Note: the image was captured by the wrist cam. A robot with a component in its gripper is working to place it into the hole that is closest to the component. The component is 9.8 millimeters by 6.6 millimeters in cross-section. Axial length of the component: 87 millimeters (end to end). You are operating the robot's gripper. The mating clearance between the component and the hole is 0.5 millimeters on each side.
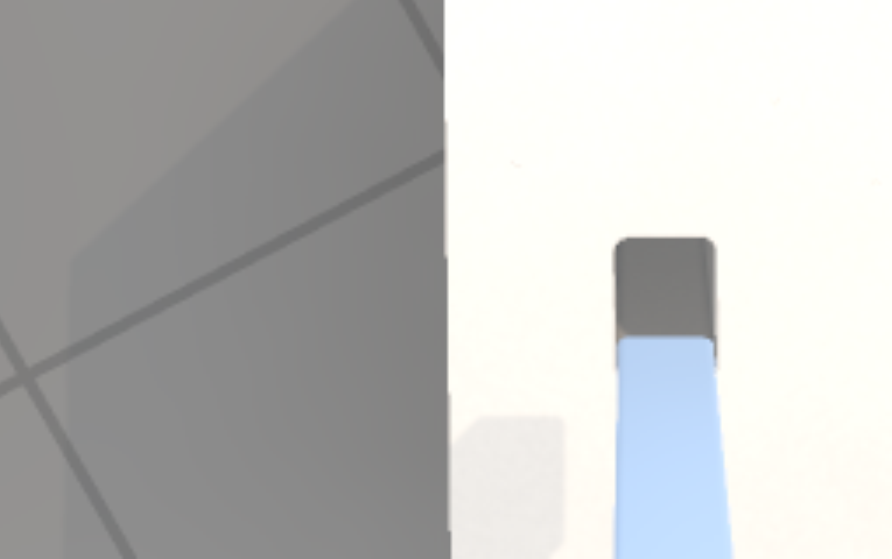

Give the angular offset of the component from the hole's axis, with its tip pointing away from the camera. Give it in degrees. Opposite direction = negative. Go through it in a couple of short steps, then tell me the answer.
Tip at [665, 407]
20 mm back along its center line: [669, 522]
If it were straight, that would be at [669, 522]
The difference has a component of 0.0 px closer to the camera
At about 16.19 px/mm, that's 0.0 / 16.19 = 0.0 mm
Its back end leans asin(0.0 / 20) = 0° that way
=> 0
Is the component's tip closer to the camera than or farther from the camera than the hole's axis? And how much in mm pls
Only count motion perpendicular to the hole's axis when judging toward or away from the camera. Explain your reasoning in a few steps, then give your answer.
Tip at [665, 407], hole at [665, 309]
Gap along the axis ≈ 16.0 mm
Pushed straight in, it lands at [663, 333]
Its miss has a component of 24.1 px farther from the camera
Scale that way ≈ 13.11 px/mm
Offset = 24.1 / 13.11 = 1.8 mm
=> 1.8 mm farther
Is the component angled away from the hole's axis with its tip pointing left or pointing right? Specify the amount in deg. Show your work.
Tip at [665, 407]
20 mm back along its center line: [669, 522]
If it were straight, that would be at [669, 522]
The difference has a component of 0.0 px right
At about 16.21 px/mm, that's 0.0 / 16.21 = 0.0 mm
Its back end leans asin(0.0 / 20) = 0° that way
=> 0°
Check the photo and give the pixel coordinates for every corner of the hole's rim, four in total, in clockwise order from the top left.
[614, 238], [715, 237], [716, 379], [616, 380]
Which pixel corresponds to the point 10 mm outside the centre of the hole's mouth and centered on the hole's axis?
[667, 352]
